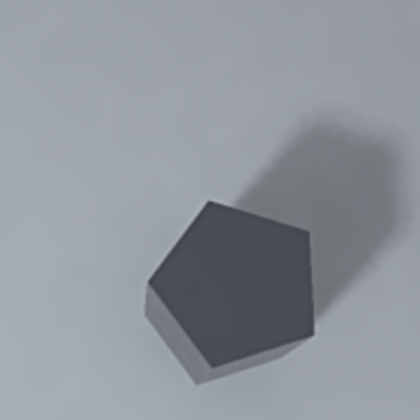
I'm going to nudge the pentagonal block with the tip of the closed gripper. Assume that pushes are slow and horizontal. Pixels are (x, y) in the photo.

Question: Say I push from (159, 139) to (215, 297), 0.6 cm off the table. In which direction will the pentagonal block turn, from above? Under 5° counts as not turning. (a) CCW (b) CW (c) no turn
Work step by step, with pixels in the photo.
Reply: In the photo, it goes mostly down.
The center of mass is at (227, 300). Projected to the push's height, it's at (220, 310).
The push's line passes through the center of mass.
Pushing down, through the center of mass, slides it with almost no turn.
Answer: c
